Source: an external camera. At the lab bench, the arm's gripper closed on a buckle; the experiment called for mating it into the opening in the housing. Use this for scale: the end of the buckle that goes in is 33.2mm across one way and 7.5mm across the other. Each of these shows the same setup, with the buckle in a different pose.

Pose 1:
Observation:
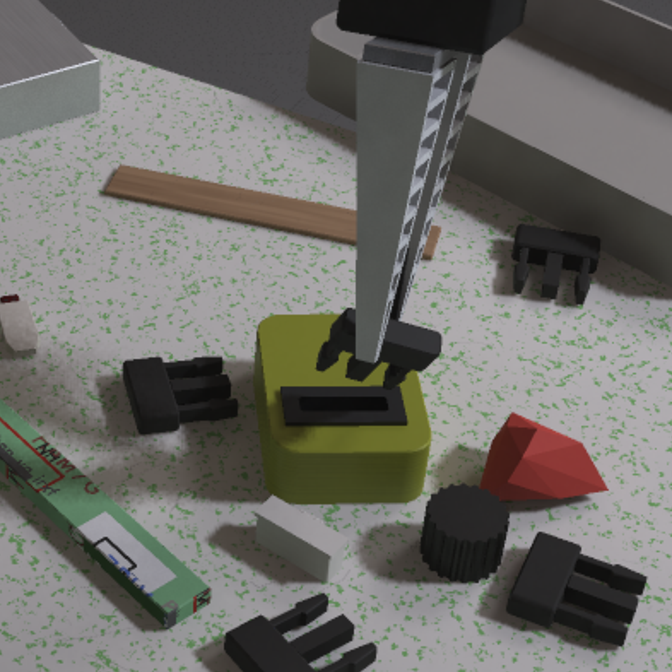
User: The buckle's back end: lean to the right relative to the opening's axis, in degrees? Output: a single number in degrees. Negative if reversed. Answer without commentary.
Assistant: 17

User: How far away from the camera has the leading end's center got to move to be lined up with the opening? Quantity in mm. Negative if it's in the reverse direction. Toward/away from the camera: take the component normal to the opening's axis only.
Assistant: -1.4

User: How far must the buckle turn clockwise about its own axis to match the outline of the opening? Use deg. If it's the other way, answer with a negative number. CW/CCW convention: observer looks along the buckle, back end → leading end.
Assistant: -9

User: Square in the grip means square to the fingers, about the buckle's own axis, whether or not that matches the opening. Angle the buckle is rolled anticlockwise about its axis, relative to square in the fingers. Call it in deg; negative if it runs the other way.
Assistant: 30

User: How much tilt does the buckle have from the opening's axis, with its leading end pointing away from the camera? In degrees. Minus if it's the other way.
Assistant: 26
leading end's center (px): (354, 371)

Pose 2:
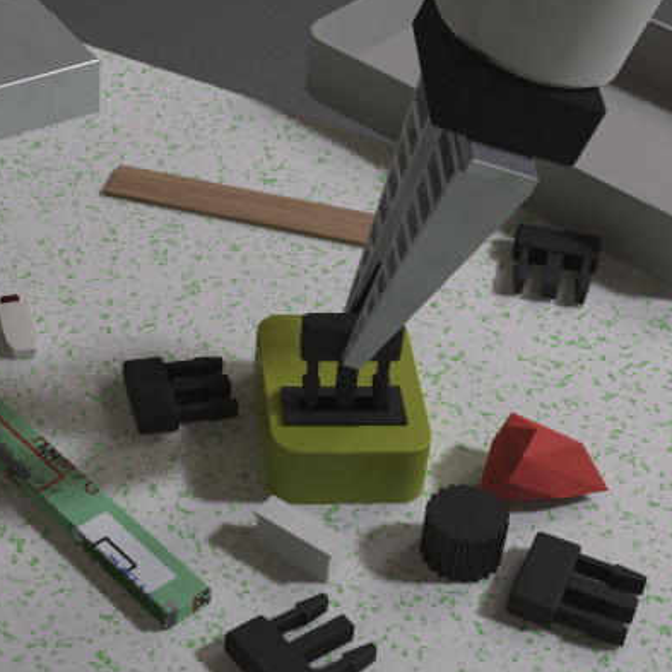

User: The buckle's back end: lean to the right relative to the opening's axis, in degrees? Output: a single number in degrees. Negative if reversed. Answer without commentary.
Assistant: 0

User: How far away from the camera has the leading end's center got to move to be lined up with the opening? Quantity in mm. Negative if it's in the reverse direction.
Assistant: -0.2

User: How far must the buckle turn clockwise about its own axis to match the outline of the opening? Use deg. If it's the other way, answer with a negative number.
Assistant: 0

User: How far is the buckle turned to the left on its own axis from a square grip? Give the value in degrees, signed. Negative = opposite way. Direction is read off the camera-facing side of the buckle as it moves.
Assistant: -3

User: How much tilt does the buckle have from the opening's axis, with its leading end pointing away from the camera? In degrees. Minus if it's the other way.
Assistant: 0
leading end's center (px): (343, 403)

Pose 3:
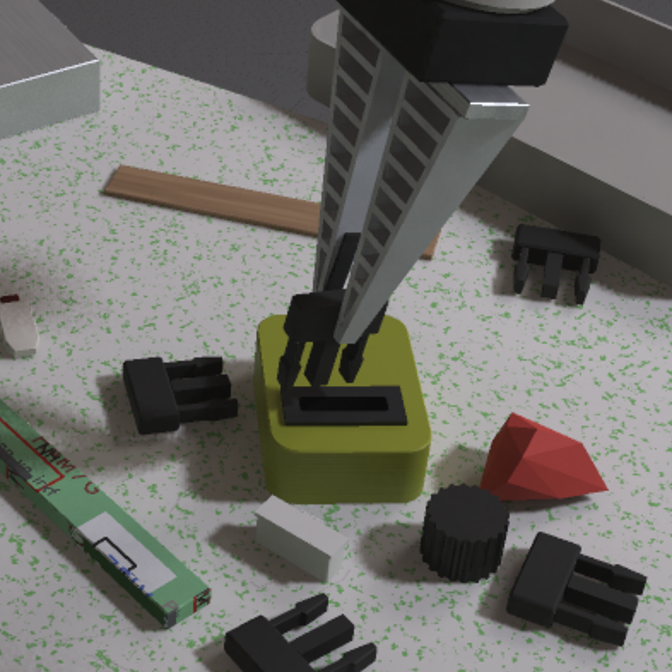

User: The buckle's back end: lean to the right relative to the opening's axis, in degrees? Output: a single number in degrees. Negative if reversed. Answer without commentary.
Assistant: 9

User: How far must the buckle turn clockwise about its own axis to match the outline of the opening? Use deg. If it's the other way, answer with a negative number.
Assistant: 20

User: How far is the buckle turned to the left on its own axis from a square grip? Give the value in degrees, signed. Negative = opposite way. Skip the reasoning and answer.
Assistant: 0
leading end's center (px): (315, 380)

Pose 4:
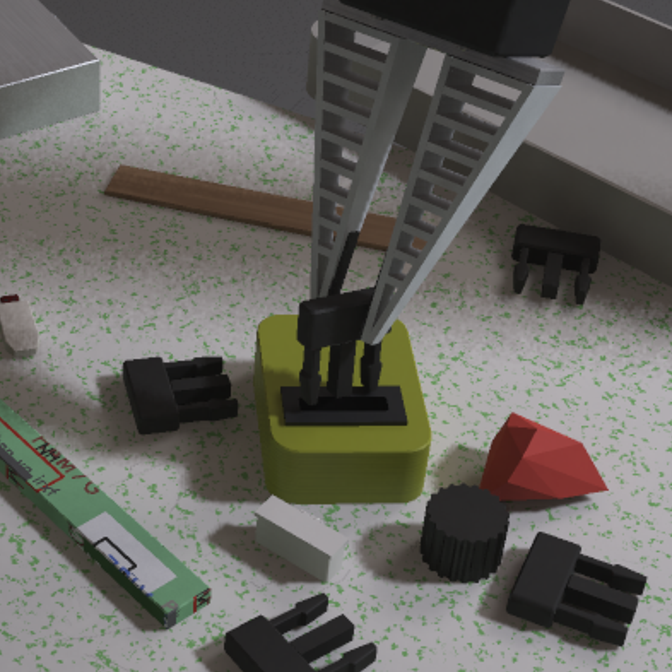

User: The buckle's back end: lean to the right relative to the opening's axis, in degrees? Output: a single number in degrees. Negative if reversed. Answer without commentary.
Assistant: -1

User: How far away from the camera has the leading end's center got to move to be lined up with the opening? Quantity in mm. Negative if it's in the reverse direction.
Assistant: -2.8

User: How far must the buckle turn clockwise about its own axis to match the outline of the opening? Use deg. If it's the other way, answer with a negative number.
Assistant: 23

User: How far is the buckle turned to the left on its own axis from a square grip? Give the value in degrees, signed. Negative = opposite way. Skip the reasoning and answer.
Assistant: 27

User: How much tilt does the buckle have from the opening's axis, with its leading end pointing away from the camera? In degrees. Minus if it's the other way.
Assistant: -11
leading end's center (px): (338, 393)
